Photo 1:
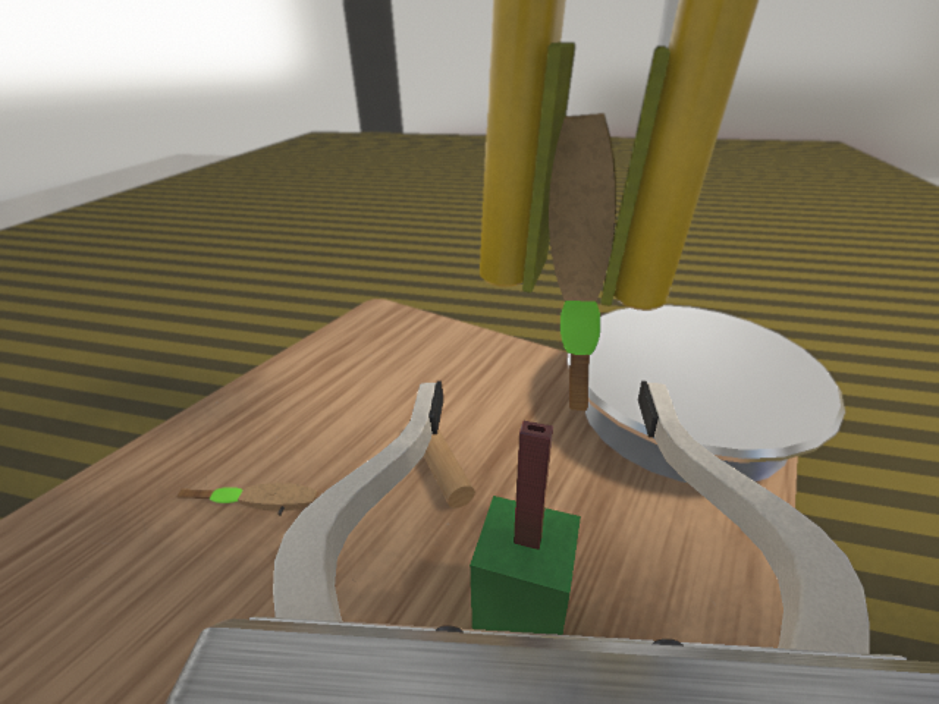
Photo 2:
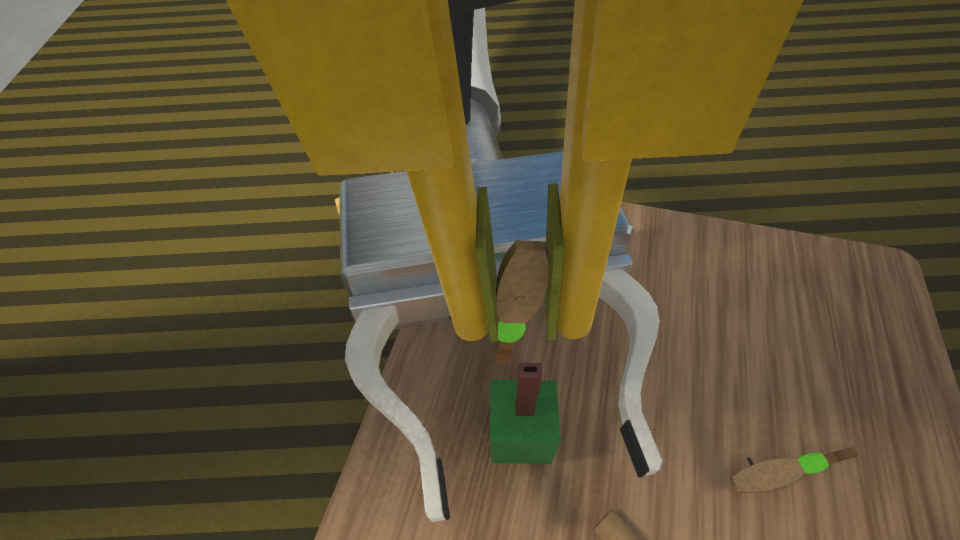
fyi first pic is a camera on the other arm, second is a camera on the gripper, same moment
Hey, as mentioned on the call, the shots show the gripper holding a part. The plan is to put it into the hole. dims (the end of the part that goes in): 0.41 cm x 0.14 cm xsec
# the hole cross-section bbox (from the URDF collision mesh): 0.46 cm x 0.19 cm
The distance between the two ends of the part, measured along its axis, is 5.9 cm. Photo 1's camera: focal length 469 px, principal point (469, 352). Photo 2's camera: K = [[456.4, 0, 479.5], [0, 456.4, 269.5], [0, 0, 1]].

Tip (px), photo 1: (578, 408)
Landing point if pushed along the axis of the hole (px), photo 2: (502, 370)

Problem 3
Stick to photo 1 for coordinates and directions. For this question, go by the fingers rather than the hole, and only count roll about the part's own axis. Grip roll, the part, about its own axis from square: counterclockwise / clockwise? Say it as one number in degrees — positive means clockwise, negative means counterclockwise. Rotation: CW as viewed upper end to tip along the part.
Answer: 0.0
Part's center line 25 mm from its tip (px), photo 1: (580, 308)
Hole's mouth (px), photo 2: (530, 369)
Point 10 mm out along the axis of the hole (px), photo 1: (539, 395)
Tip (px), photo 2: (502, 360)

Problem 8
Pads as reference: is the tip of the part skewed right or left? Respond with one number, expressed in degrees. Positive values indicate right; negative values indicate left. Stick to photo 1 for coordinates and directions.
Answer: +8.4
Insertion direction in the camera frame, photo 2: [0.04, 0.56, 0.83]
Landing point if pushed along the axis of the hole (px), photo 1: (574, 434)
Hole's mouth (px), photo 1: (536, 428)

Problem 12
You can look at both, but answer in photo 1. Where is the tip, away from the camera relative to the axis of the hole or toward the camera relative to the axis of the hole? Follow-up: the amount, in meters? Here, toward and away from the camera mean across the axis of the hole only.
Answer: 0.0004 m toward

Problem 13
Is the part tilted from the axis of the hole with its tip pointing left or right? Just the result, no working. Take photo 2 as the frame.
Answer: Left

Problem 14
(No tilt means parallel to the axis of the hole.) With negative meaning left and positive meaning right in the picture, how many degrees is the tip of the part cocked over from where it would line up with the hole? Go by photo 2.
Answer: -5.1°
